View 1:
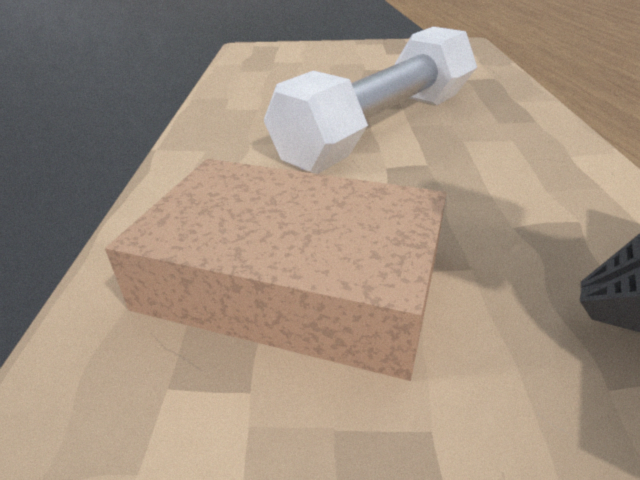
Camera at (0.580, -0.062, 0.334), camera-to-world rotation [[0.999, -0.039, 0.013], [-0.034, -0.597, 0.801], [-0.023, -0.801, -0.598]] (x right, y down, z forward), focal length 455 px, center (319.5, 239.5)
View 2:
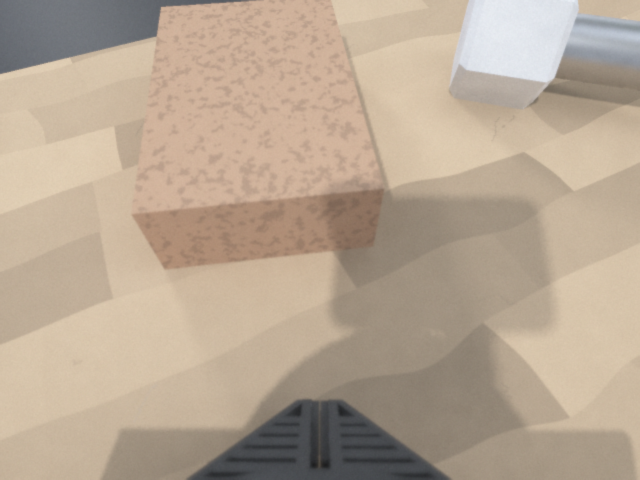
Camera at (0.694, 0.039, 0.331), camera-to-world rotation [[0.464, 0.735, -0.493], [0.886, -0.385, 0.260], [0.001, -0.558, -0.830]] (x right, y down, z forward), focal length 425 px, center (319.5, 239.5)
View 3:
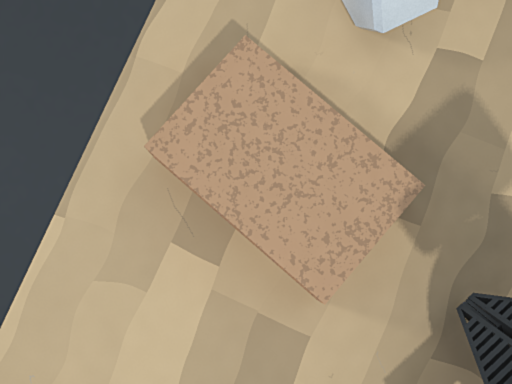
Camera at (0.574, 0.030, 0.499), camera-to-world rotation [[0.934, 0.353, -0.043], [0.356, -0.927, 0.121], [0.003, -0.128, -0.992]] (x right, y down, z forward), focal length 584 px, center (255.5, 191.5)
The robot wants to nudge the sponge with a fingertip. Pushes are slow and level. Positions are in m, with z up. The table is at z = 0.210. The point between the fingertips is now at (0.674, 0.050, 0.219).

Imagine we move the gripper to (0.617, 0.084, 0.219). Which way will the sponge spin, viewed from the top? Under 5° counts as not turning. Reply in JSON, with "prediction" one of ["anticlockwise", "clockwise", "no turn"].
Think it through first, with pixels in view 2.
The push goes from (319, 414) to (332, 204).
In view 2, it goes mostly up.
The center of mass is at (257, 115). Projected to the push's height, it's at (259, 127).
The push's line passes right of the center of mass.
Pushing up, right of the center of mass, turns it counterclockwise.
Answer: {"prediction": "anticlockwise"}

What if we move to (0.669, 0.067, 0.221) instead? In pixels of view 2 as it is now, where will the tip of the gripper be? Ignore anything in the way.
(369, 364)

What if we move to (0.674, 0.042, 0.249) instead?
(285, 399)

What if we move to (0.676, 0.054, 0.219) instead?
(338, 416)

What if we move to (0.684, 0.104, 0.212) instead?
(504, 361)
